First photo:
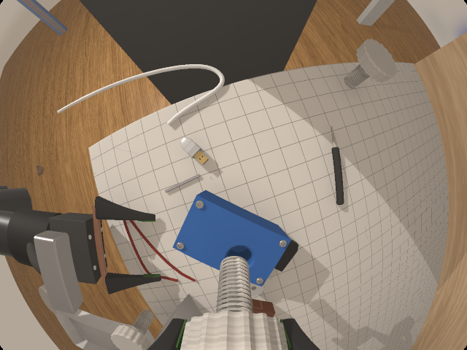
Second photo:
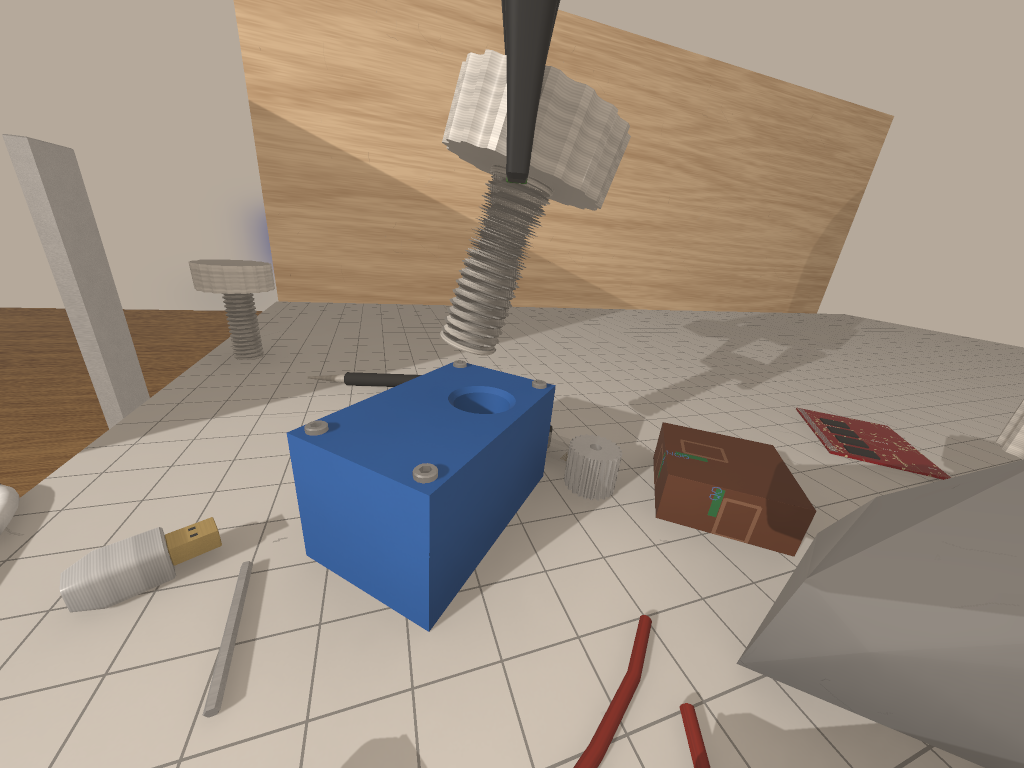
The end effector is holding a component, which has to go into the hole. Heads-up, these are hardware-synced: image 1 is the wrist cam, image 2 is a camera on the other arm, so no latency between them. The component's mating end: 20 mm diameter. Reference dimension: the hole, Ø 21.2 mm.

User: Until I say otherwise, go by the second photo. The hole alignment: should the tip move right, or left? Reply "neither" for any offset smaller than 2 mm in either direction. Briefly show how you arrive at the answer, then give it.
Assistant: Tip at [467, 343], hole at [482, 398]
Gap along the axis ≈ 22.1 mm
Pushed straight in, it lands at [465, 402]
Its miss has a component of 16.9 px left
Scale that way ≈ 2.73 px/mm
Offset = 16.9 / 2.73 = 6.2 mm
Answer: right
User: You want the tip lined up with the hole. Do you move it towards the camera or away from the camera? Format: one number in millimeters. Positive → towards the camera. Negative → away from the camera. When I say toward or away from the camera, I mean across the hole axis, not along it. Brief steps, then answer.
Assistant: The second photo: tip at [467, 343], hole at [482, 398]
The first photo: tip at [234, 265], hole at [239, 258]
Let g be the gap along the axis, d the offset away from the second photo's camera, and s the offset to the right in the second photo
s ≈ -6.2 mm
In the second photo it looks 18.4 mm out along the axis: 0.91 g + 0.41 d + 0.01 s = 18.4
In the first photo it looks -4.2 mm across the axis (right is positive): 1.0 d = -4.2
Solving: g = 22.2 mm, d = -4.2 mm
Answer: -4.2
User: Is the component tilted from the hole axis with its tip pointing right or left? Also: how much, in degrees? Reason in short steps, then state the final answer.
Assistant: Tip at [467, 343]
50 mm back along its center line: [520, 187]
If it were straight, that would be at [474, 176]
The difference has a component of 46.4 px right
At about 3.46 px/mm, that's 46.4 / 3.46 = 13.4 mm
Its rear end leans asin(13.4 / 50) = 16° that way, so its tip points left
Answer: 16 deg left
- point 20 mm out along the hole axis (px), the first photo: [240, 270]
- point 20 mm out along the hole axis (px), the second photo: [485, 347]
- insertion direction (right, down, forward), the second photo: [-0.08, 0.93, 0.37]
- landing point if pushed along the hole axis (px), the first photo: [234, 252]
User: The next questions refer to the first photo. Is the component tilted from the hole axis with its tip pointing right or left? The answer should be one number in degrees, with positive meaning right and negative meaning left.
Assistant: 1
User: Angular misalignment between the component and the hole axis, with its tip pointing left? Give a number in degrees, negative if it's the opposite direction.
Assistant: -1
